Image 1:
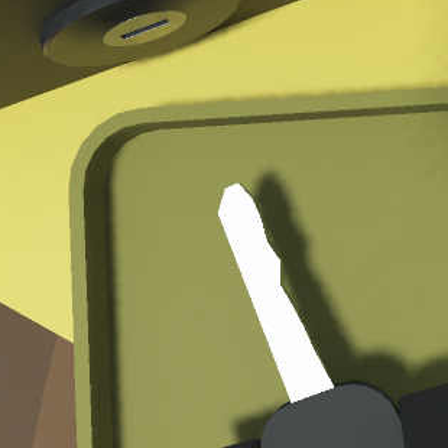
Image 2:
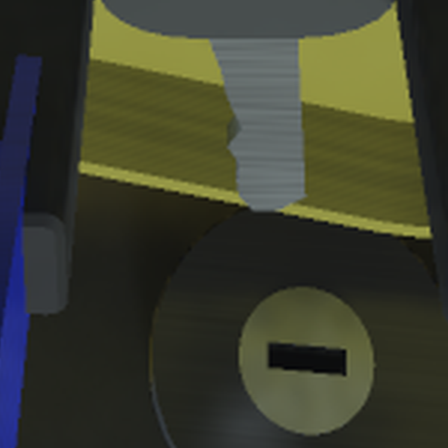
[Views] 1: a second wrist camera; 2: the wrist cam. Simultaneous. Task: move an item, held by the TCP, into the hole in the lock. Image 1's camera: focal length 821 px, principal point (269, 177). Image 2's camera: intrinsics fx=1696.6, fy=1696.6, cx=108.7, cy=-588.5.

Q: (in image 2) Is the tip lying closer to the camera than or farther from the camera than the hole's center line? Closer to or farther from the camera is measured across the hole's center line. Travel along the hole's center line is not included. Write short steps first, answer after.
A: Image 2: tip at (265, 200), hole at (306, 358)
Image 1: tip at (233, 186), hole at (145, 28)
Let g be the gap along the axis, d the offset away from image 2's camera, and s the offset to the right in image 2
s ≈ -5.0 mm
In image 2 it looks 11.4 mm out along the axis: 0.3 g + 0.95 d + 0.04 s = 11.4
In image 1 it looks 26.2 mm out along the axis: 0.95 g + 0.3 d + 0.04 s = 26.2
Solving: g = 26.6 mm, d = 3.8 mm
=> farther
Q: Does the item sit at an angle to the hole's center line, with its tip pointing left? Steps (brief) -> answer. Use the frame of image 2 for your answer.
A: Tip at (265, 200)
30 mm back along its center line: (251, 40)
If it were straight, that would be at (275, 42)
The difference has a component of 23.7 px left
At about 13.29 px/mm, that's 23.7 / 13.29 = 1.8 mm
Its rear end leans asin(1.8 / 30) = 3° that way, so its tip points right
=> no
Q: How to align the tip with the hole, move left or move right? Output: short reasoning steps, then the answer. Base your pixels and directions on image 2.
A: Tip at (265, 200), hole at (306, 358)
Gap along the axis ≈ 26.4 mm
Pushed straight in, it lands at (259, 306)
Its miss has a component of 51.9 px left
Scale that way ≈ 10.37 px/mm
Offset = 51.9 / 10.37 = 5.0 mm
=> right
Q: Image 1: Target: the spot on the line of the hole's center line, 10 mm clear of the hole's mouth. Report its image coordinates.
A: (165, 91)
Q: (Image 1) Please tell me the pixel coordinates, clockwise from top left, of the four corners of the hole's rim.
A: (119, 35), (166, 18), (170, 22), (124, 39)
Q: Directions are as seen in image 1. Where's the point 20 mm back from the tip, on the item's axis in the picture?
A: (281, 309)
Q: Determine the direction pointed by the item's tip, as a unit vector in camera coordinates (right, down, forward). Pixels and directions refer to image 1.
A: [-0.37, -0.93, 0.10]
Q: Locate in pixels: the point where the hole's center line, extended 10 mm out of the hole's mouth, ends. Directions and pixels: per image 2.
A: (310, 322)
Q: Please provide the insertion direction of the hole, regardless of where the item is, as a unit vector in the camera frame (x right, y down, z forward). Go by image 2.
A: [0.04, 0.72, 0.69]
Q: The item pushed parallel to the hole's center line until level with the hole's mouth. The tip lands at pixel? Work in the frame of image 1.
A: (181, 24)
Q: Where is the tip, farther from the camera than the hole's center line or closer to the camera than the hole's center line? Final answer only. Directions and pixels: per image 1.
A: farther
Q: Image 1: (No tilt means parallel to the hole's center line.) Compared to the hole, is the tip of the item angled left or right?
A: Left.
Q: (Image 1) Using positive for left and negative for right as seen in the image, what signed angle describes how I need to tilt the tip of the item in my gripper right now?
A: -3°
